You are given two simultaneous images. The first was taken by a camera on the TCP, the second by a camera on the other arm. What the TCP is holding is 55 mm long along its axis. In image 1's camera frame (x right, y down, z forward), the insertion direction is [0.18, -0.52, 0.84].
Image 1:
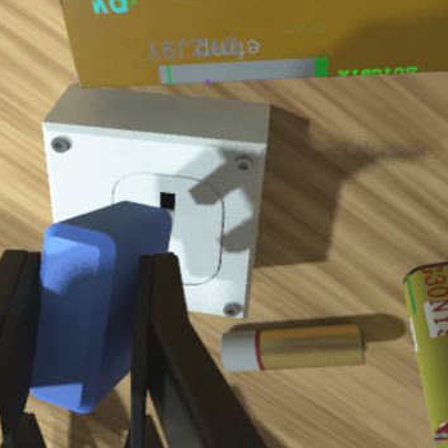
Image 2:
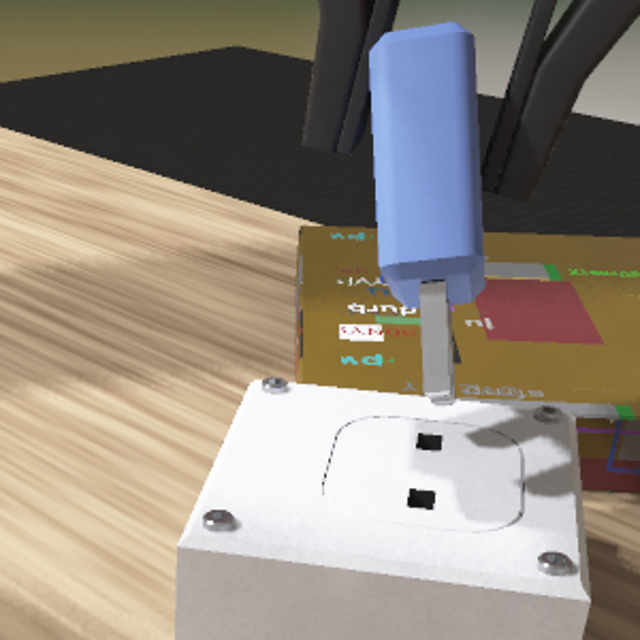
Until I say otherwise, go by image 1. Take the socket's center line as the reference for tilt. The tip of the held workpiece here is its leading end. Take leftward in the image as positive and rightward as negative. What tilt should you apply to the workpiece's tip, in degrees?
16°
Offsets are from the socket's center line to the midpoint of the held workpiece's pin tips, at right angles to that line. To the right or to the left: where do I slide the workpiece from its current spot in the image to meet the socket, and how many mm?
To the left, 1 mm
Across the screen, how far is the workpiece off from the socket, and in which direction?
1 mm to the right
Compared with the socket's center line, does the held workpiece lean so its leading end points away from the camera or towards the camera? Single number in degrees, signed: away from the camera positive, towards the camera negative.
25
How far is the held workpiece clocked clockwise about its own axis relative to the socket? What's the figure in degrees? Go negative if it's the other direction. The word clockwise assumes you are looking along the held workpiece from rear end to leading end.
1
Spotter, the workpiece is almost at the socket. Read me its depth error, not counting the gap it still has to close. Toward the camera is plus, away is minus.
+1 mm
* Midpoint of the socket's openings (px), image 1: [167, 231]
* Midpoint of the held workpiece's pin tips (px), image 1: [162, 258]
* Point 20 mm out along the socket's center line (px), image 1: [153, 278]
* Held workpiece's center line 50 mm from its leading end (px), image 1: [76, 314]
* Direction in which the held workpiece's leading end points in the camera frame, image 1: [0.34, -0.05, 0.94]
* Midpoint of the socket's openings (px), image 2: [425, 469]
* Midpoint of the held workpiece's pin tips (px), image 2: [440, 401]
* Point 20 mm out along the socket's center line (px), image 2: [441, 359]
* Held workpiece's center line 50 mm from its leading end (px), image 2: [427, 92]
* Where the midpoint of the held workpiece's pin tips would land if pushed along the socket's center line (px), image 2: [430, 468]
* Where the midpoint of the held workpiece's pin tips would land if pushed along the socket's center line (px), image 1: [170, 230]
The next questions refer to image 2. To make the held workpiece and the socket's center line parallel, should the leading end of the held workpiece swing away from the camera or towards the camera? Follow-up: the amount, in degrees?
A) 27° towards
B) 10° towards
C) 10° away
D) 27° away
D
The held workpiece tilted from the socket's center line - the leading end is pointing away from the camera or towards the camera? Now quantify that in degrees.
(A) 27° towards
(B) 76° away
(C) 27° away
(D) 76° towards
A
